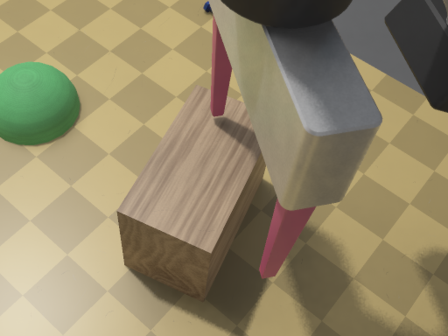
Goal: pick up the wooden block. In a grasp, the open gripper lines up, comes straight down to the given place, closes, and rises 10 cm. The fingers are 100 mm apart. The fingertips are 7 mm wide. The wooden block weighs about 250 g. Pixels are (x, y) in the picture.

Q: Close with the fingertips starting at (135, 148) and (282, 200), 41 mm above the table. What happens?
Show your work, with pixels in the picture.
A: Way in: clear.
The fingers overlap it by 31 mm from their tips.
Width at the pads: 56 mm
Once gripped, the pads press on it head-on.
Weight: about 250 g
Center of mass: (199, 192), 12 mm horizontally from the middle of where it's gripped
The pads can hold that.
Answer: It's held firmly, and lifts cleanly.
